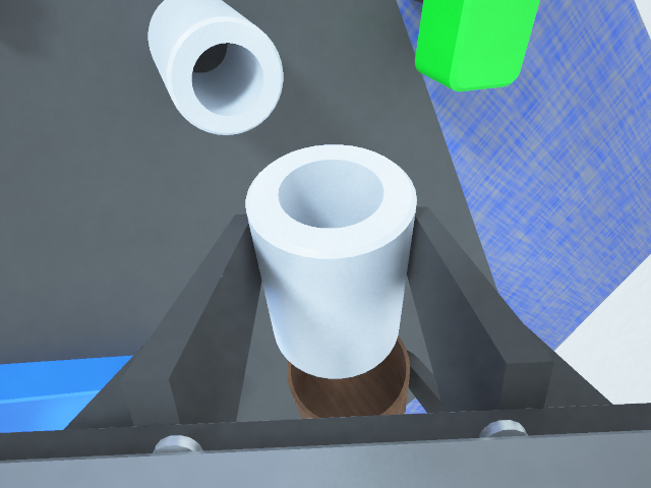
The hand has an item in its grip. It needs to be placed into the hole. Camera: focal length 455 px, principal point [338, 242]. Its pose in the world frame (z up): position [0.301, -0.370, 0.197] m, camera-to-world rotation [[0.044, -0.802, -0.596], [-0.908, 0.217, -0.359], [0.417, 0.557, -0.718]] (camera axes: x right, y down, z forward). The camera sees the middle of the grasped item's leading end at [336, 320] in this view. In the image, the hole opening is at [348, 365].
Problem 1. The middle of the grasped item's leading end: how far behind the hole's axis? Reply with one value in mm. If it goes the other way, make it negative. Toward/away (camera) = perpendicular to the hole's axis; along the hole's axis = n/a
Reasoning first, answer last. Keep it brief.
Leading end at [336, 320], hole at [348, 365]
Gap along the axis ≈ 24.7 mm
Pushed straight in, it lands at [341, 357]
Its miss has a component of 8.9 px away from the viewer
Scale that way ≈ 2.79 px/mm
Offset = 8.9 / 2.79 = 3.2 mm
Answer: 3.2
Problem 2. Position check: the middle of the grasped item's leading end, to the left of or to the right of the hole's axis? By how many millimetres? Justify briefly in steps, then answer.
Leading end at [336, 320], hole at [348, 365]
Gap along the axis ≈ 24.7 mm
Pushed straight in, it lands at [341, 357]
Its miss has a component of 5.1 px to the left
Scale that way ≈ 2.98 px/mm
Offset = 5.1 / 2.98 = 1.7 mm
Answer: Left, 1.7 mm
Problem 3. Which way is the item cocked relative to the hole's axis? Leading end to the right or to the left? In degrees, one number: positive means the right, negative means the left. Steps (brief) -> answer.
Leading end at [336, 320]
30 mm back along its center line: [333, 252]
If it were straight, that would be at [327, 258]
The difference has a component of 7.2 px to the right
At about 4.06 px/mm, that's 7.2 / 4.06 = 1.8 mm
Its tail end leans asin(1.8 / 30) = 3° that way, so its leading end points to the left
Answer: -3
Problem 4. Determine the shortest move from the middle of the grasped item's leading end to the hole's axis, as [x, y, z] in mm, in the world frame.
[-0.5, -0.7, 3.5]
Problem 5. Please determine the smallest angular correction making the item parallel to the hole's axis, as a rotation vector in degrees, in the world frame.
[0, -2, 4]
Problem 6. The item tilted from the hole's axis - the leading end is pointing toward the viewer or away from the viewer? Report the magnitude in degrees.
Toward, 3°
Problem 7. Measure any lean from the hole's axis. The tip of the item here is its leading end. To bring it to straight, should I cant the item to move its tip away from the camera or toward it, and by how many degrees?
Tip away from the camera, 3°
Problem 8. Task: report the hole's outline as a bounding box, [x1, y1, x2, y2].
[291, 315, 406, 424]
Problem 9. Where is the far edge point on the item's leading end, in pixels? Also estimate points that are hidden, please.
[329, 272]
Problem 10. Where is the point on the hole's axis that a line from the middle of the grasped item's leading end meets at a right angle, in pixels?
[343, 329]
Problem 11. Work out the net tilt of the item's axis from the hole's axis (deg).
5°
